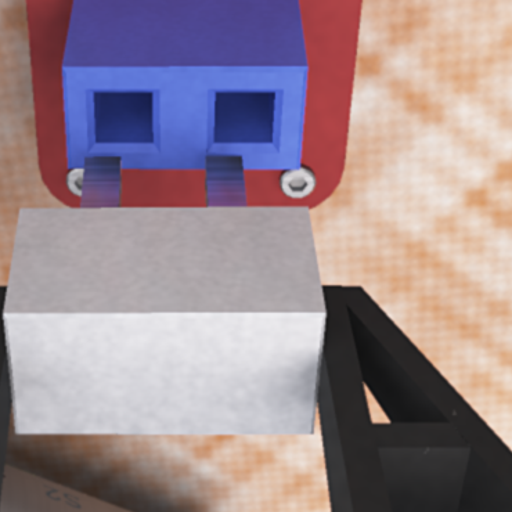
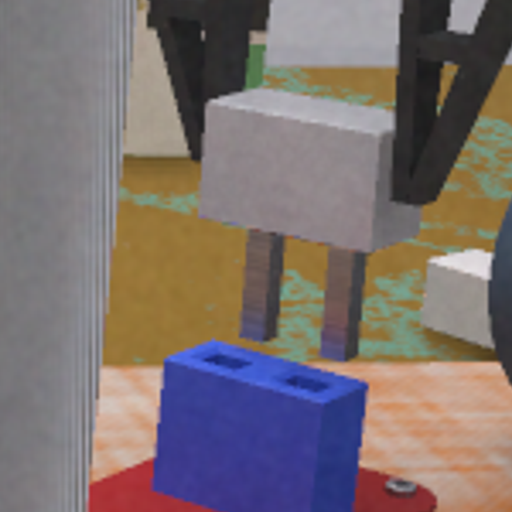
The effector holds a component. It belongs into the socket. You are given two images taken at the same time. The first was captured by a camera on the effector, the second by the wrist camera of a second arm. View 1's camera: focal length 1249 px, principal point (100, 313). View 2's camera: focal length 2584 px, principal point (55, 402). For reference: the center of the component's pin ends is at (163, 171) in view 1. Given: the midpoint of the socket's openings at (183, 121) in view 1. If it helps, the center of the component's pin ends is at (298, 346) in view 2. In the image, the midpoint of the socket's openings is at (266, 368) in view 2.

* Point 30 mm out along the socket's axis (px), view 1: (180, 312)
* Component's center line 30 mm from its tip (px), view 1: (163, 368)
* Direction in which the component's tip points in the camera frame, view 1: [0.04, -0.62, 0.78]
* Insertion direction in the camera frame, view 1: [0.06, -0.63, 0.77]
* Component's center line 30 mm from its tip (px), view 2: (317, 118)
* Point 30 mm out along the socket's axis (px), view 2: (291, 140)
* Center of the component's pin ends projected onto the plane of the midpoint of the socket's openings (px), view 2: (295, 365)
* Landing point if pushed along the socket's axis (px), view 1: (163, 157)
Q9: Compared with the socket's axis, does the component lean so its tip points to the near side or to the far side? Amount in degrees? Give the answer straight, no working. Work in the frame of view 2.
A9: 0°
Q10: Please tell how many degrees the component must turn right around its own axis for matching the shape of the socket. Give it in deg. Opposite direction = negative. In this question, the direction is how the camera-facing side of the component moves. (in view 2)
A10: 0
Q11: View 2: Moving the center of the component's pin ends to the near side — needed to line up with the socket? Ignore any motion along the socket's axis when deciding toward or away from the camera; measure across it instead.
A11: Yes
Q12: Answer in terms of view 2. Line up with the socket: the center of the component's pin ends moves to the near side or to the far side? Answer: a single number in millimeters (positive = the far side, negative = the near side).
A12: -2.7
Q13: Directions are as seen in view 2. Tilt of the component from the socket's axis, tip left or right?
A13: Right
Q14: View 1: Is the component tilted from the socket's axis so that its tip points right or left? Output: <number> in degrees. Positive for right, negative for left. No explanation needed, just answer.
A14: -1
